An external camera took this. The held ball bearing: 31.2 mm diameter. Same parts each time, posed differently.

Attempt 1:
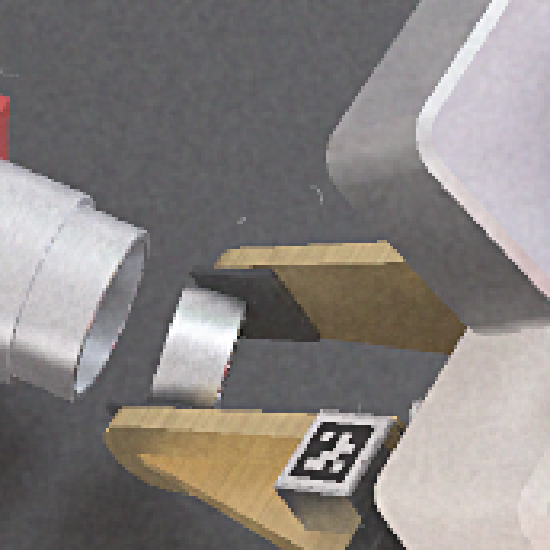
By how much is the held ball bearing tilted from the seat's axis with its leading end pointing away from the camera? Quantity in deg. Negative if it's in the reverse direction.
-6

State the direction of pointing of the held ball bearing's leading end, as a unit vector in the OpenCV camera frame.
[-0.95, -0.29, 0.14]

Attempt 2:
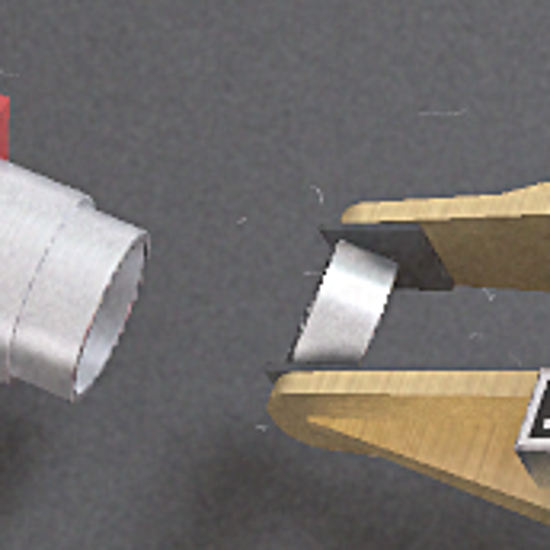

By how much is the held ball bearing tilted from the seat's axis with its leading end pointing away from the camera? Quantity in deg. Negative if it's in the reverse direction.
-8

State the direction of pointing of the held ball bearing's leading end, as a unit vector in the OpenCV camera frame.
[-0.92, -0.38, 0.11]

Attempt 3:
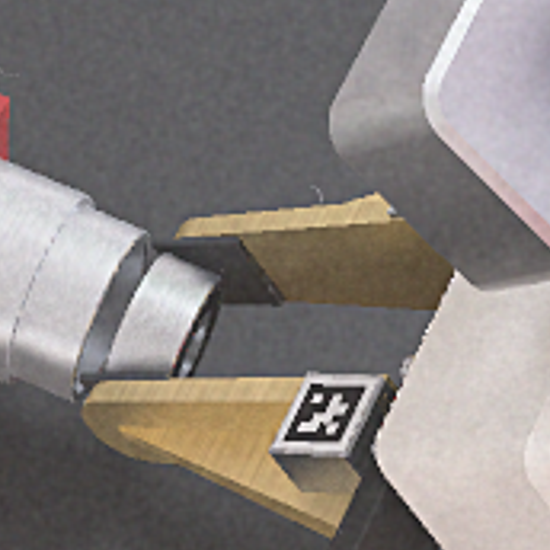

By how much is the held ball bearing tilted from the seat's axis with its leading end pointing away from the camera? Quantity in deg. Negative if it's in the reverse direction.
0

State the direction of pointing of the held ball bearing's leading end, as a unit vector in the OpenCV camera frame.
[-0.89, -0.38, 0.25]

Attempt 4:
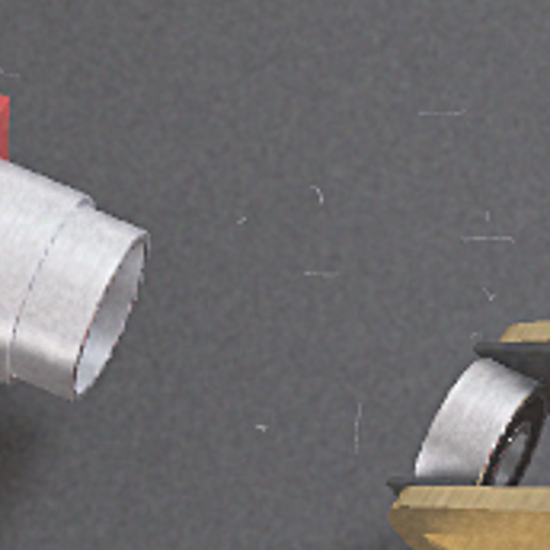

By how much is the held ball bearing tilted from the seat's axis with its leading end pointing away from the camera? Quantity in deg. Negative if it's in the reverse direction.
12

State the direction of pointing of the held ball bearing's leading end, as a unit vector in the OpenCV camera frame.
[-0.81, -0.39, 0.44]

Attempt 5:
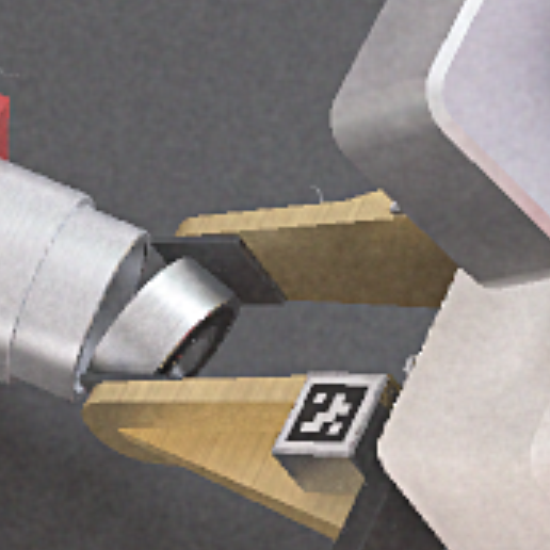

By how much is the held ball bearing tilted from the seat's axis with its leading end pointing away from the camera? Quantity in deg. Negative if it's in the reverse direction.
4

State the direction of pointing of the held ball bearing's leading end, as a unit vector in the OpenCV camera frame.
[-0.73, -0.61, 0.31]

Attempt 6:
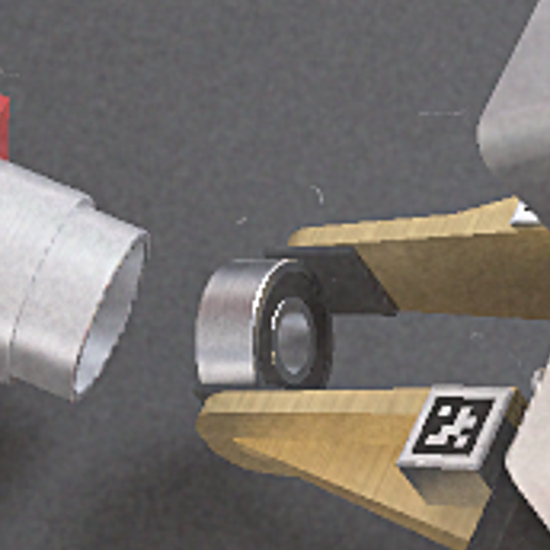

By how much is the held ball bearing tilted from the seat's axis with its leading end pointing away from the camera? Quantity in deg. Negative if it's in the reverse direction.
26

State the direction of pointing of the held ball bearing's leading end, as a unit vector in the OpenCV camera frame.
[-0.80, 0.02, 0.60]

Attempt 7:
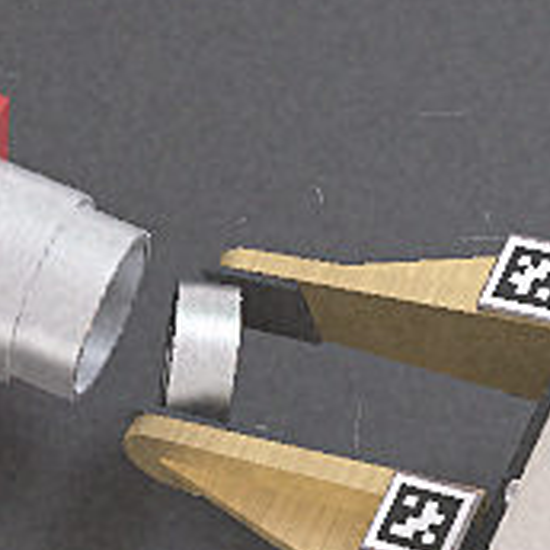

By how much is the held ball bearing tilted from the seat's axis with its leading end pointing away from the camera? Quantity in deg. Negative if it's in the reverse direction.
-12

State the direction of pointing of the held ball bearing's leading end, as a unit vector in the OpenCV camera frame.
[-0.99, -0.13, 0.03]
